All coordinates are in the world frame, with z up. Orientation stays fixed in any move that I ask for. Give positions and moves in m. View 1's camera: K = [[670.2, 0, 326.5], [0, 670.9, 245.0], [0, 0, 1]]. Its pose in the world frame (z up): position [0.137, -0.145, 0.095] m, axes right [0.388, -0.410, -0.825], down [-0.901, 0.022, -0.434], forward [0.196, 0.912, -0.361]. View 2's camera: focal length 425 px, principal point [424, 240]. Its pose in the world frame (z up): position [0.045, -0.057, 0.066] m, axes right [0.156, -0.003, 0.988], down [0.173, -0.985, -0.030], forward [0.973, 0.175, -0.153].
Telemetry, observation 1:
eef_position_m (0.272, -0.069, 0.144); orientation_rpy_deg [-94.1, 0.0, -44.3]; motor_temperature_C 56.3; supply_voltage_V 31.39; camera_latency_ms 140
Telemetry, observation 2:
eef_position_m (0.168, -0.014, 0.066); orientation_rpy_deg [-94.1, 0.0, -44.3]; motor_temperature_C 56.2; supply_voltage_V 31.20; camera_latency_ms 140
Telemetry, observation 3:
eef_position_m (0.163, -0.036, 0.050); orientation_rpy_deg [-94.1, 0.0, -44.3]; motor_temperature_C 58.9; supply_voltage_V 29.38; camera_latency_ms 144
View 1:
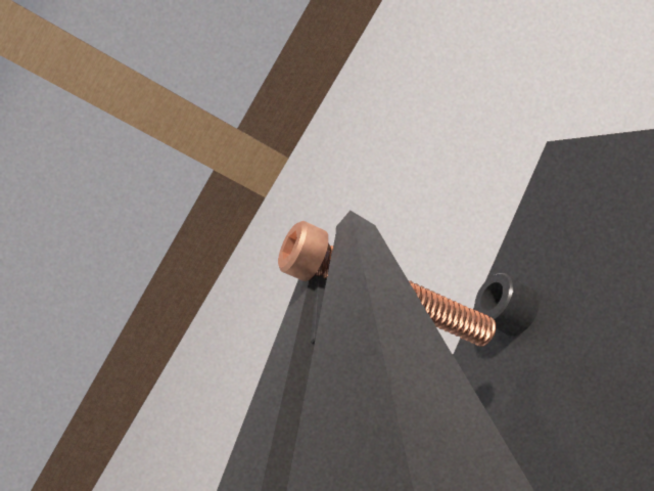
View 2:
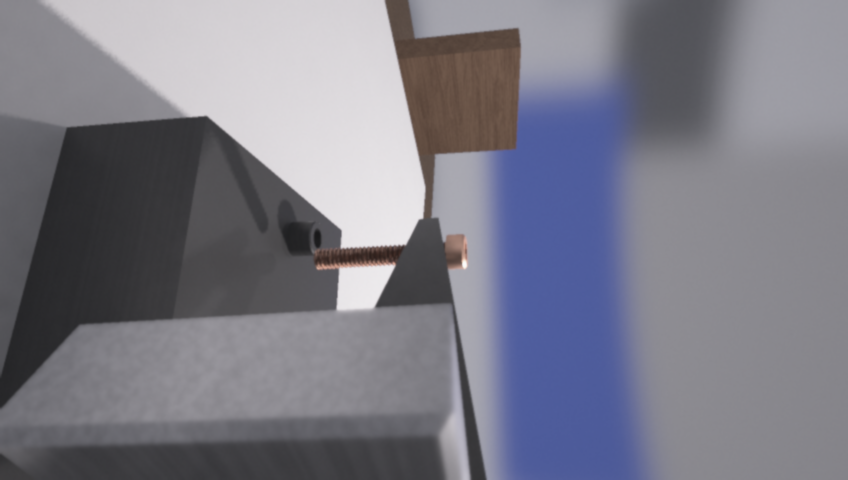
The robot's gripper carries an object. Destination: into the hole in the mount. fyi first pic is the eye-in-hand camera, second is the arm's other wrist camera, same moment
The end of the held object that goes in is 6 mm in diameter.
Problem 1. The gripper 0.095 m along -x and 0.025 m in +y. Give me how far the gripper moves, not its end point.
(-0.095, 0.025, 0.000)
